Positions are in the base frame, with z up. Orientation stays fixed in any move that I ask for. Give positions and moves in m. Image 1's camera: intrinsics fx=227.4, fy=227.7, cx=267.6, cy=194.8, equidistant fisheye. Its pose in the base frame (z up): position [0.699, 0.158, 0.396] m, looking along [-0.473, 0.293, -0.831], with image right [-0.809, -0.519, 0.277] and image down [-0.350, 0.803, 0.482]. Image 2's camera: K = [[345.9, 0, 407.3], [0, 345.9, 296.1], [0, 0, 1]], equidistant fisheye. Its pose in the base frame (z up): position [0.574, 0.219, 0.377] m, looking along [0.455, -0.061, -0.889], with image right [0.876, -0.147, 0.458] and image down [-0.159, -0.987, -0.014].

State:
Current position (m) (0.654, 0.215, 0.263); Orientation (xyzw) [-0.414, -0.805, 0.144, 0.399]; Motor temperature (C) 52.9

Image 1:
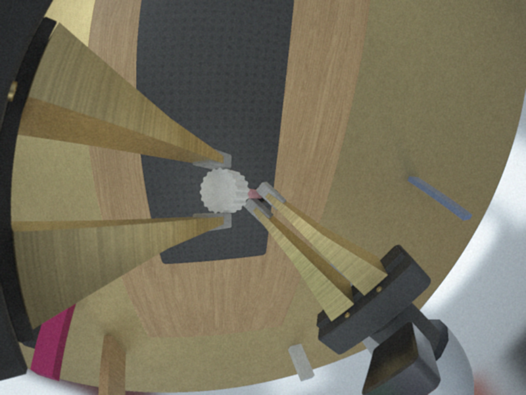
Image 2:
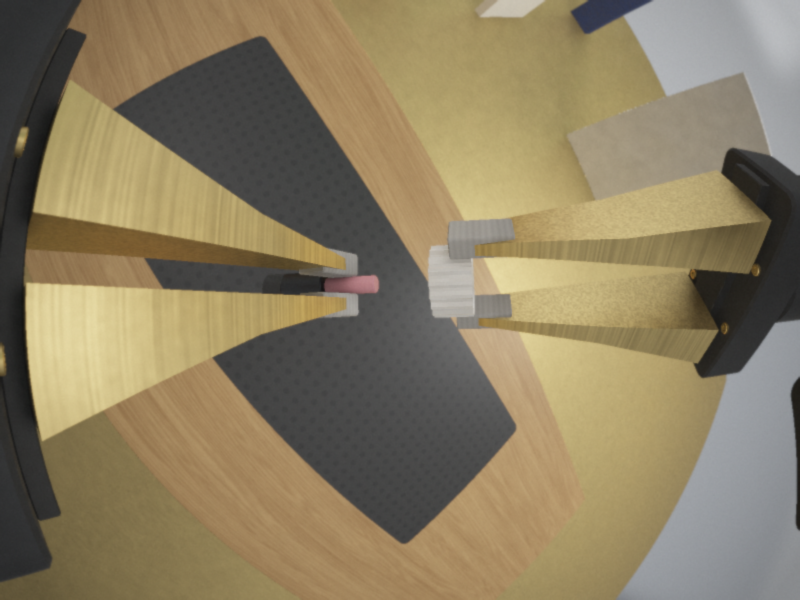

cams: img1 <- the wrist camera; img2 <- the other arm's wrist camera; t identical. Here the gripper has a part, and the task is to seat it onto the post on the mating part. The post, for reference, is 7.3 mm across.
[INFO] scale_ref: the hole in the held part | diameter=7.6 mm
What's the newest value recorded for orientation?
[-0.414, -0.805, 0.144, 0.399]
